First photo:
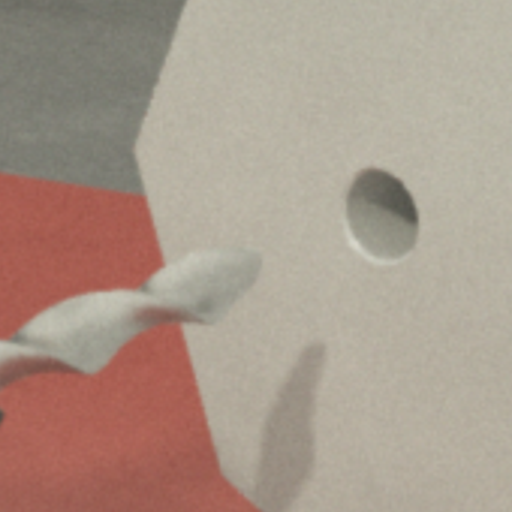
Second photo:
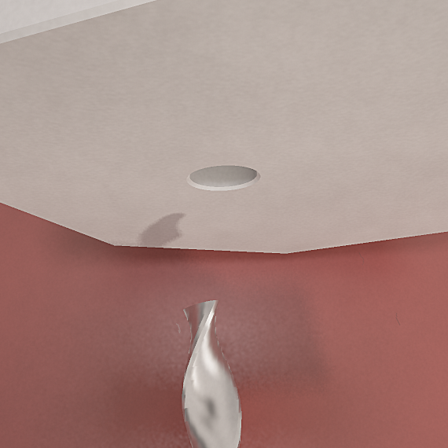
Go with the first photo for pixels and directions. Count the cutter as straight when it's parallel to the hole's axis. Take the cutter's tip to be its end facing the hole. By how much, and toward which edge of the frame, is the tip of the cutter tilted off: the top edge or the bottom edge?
2.3° toward the top edge
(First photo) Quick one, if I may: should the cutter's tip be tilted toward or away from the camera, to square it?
Toward
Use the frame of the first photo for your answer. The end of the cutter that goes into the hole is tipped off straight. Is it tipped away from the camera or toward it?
away
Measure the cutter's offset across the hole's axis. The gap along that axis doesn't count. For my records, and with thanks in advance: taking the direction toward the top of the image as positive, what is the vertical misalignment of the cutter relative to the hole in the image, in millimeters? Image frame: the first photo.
-2 mm
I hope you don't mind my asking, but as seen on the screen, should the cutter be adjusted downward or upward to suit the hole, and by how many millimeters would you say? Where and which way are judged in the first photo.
Upward, 2 mm
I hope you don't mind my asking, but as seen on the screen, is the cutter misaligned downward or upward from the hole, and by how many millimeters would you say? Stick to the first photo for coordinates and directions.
Downward, 2 mm
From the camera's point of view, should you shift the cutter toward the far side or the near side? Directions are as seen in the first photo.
The near side
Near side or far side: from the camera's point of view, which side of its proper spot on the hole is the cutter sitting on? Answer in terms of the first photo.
Far side
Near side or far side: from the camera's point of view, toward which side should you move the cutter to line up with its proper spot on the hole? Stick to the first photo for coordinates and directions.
Near side
